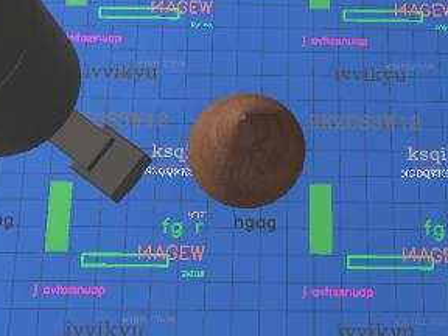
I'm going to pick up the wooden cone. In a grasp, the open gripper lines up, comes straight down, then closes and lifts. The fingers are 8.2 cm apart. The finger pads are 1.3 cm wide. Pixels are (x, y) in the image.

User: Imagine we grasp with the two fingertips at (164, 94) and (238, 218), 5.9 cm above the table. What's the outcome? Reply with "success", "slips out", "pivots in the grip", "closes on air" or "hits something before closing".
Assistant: closes on air
